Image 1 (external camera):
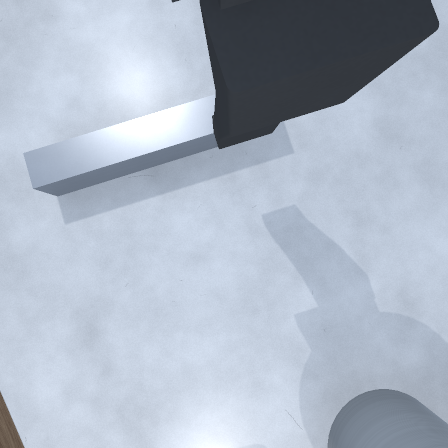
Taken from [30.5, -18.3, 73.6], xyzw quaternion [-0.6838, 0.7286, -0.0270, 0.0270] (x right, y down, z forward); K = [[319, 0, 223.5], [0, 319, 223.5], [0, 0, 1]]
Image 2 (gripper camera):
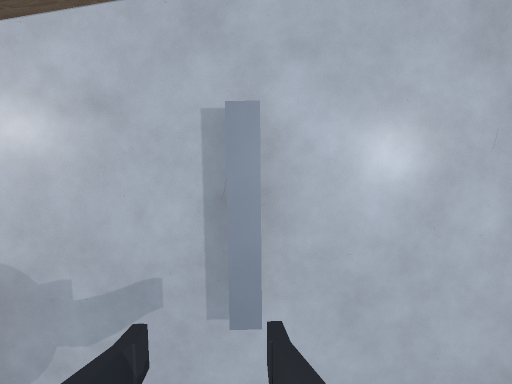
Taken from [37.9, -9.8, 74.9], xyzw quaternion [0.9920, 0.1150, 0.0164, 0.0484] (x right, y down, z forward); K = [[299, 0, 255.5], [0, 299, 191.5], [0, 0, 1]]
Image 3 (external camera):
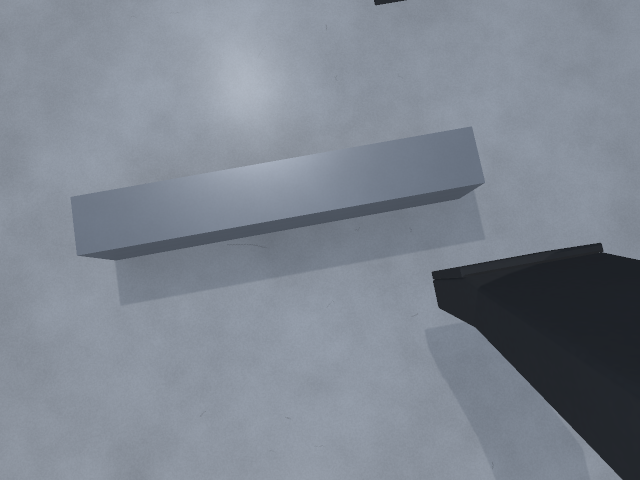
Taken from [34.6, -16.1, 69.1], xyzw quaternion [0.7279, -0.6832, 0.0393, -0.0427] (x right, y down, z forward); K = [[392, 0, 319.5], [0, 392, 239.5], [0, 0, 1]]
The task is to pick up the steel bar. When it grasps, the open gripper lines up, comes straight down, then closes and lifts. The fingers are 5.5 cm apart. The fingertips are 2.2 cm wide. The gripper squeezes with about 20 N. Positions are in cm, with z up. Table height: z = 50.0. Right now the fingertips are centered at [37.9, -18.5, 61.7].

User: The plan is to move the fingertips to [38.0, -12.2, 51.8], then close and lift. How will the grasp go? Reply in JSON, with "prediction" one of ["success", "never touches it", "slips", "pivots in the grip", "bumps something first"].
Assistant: {"prediction": "success"}

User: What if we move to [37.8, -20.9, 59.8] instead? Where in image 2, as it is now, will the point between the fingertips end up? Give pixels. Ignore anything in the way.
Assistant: [202, 363]

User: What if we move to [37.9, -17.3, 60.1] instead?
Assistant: [217, 304]

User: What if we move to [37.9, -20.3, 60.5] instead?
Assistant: [204, 362]

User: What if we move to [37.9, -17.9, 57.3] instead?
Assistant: [220, 291]

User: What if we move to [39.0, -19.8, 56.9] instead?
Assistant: [231, 321]

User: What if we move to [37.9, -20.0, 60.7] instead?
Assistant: [204, 358]
